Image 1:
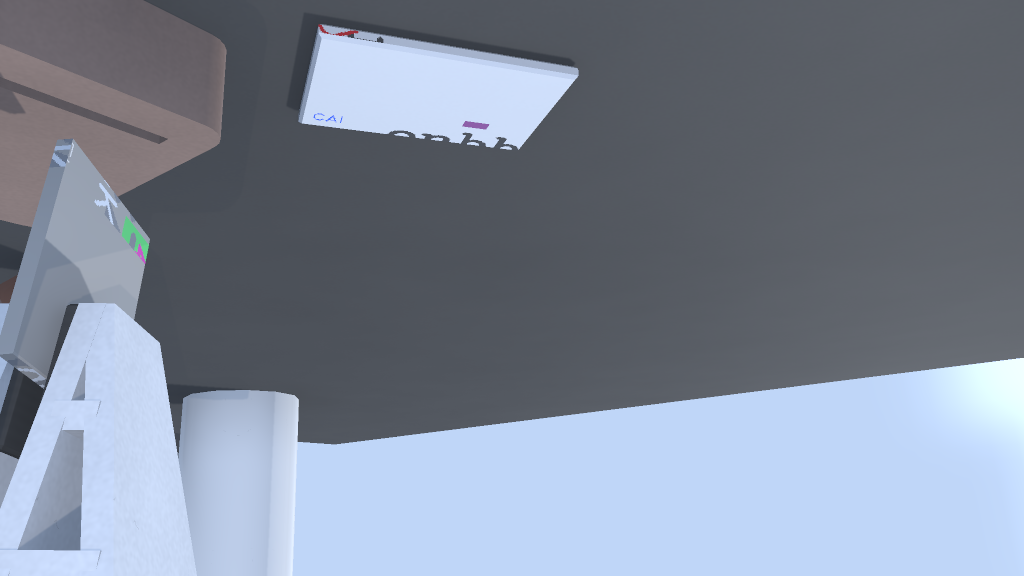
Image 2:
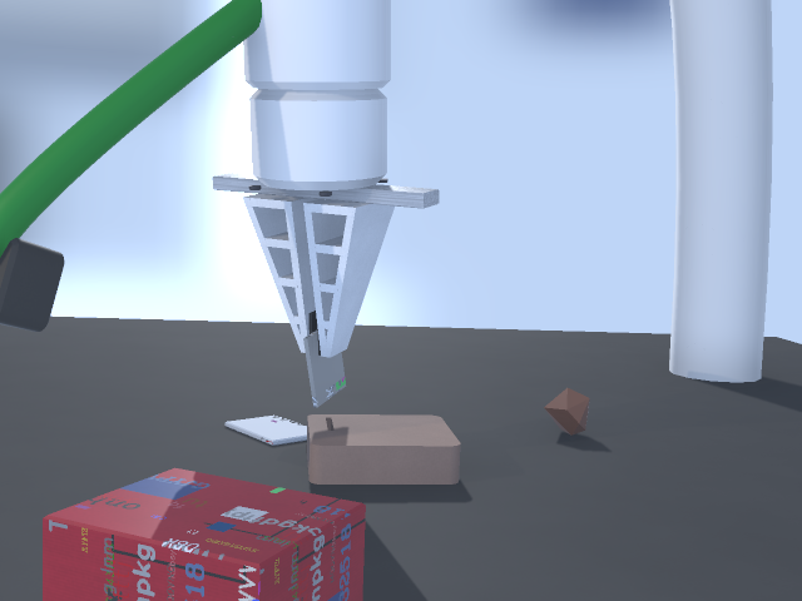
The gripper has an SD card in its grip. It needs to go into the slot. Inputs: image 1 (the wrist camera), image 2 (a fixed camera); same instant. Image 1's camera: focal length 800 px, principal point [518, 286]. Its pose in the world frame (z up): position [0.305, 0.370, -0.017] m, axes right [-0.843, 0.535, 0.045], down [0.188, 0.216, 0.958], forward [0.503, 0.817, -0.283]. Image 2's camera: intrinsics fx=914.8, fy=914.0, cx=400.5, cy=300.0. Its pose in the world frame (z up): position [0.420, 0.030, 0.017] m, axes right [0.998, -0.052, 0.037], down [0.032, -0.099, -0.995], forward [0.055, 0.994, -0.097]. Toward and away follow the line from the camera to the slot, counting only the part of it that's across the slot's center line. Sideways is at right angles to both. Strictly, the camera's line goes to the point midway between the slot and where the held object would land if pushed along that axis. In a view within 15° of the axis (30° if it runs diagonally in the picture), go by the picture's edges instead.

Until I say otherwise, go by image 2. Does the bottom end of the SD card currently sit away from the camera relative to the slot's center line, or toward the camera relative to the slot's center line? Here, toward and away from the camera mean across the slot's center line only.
Away

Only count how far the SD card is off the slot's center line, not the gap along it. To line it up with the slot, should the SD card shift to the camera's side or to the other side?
the camera's side

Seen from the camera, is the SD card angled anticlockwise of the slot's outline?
No

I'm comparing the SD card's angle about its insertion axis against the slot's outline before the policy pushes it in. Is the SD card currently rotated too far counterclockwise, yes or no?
No.

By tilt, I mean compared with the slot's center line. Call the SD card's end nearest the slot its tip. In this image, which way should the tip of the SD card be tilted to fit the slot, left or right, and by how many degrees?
Left, 9 degrees

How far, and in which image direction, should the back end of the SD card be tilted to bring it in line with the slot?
9° to the right

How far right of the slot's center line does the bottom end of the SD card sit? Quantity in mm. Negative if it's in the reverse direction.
-0.1

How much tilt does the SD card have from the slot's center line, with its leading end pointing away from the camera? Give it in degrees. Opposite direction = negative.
11

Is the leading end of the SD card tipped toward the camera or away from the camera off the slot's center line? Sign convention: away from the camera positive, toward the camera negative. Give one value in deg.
11

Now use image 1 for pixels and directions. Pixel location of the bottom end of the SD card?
[108, 192]

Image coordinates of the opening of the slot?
[84, 112]

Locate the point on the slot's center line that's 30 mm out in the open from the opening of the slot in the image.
[60, 311]

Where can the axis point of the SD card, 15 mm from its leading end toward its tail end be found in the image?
[87, 280]

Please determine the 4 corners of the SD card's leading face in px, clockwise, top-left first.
[57, 138], [73, 137], [150, 238], [137, 239]

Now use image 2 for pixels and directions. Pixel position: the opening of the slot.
[329, 423]

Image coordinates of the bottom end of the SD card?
[330, 396]

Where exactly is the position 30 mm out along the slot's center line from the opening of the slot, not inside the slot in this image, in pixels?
[331, 356]

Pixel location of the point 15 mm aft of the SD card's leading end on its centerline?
[325, 365]

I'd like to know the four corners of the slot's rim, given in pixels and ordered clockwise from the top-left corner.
[325, 417], [331, 417], [334, 430], [327, 430]

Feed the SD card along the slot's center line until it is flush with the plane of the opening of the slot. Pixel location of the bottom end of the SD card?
[329, 421]

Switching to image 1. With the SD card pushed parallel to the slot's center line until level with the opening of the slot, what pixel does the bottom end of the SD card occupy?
[115, 124]

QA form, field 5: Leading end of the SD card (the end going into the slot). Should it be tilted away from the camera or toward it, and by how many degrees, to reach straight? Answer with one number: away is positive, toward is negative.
-13°
